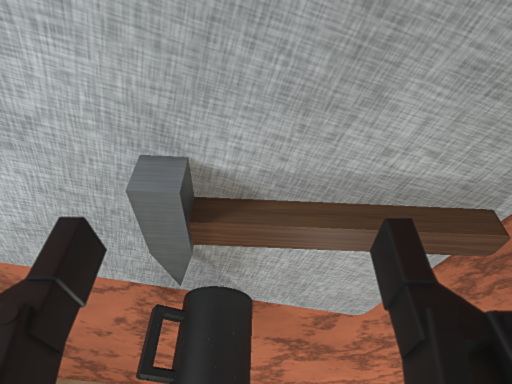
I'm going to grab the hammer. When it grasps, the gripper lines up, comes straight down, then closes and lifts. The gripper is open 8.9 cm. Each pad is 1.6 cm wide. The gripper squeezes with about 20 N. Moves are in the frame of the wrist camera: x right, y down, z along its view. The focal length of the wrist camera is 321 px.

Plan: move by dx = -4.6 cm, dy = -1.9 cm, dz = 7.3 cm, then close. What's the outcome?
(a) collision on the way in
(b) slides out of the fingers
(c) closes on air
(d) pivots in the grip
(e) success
e
